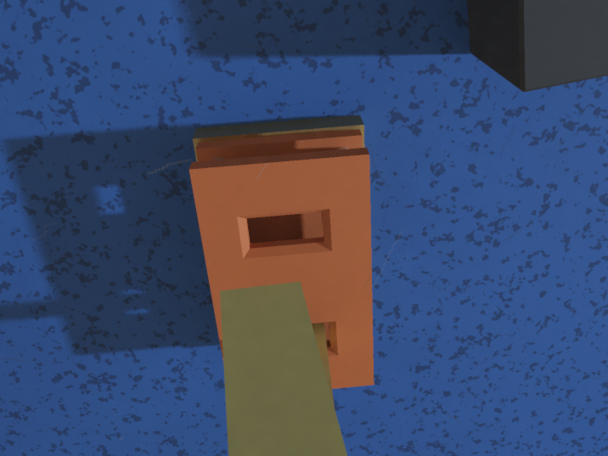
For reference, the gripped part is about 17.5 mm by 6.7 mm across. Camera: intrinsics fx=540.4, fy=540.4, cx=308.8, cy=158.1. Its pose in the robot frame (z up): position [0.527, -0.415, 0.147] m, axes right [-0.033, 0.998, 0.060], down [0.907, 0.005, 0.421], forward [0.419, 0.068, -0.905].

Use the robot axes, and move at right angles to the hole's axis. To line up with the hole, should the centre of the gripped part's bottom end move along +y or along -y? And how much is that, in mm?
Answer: 6.0 mm +y
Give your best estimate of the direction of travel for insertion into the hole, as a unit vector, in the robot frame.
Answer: [0.00, 0.00, -1.00]
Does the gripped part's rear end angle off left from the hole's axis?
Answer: no
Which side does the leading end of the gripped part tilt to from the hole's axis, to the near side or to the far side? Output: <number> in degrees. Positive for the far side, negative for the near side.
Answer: 0
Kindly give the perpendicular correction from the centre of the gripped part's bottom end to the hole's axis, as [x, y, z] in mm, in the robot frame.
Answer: [0.9, 6.0, 0.0]
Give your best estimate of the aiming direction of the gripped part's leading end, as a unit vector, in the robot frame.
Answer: [0.01, -0.12, -0.99]
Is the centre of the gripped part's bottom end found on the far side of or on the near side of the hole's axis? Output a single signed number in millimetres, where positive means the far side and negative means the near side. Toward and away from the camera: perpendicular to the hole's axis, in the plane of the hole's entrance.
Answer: -0.9
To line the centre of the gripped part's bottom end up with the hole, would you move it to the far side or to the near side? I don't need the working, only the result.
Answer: far side
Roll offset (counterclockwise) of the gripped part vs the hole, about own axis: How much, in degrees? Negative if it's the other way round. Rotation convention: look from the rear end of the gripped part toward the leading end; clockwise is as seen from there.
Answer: -4
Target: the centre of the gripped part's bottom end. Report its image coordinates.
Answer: (260, 297)
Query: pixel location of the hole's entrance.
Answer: (285, 234)
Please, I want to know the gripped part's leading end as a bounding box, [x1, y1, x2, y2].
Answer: [219, 280, 300, 314]
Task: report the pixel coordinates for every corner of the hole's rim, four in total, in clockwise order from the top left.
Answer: (245, 222), (322, 215), (324, 245), (249, 252)
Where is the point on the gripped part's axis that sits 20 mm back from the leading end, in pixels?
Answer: (271, 366)
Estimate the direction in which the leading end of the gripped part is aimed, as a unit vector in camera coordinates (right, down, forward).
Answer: [-0.18, -0.41, 0.89]
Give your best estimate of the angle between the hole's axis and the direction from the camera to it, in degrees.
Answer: 33
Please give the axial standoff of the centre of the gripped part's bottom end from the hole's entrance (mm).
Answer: 26.8
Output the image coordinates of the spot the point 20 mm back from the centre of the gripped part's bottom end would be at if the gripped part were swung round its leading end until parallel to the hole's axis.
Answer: (258, 367)
